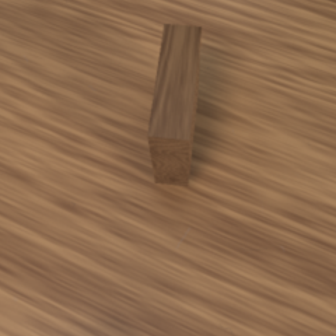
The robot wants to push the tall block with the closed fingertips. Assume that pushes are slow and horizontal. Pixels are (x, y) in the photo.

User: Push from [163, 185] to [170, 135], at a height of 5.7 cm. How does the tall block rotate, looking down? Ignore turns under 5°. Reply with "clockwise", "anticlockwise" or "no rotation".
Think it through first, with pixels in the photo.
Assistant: In the photo, it goes mostly up.
The center of mass is at [176, 109]. Projected to the push's height, it's at [176, 92].
The push's line passes through the center of mass.
Pushing up, through the center of mass, slides it with almost no turn.
Answer: no rotation
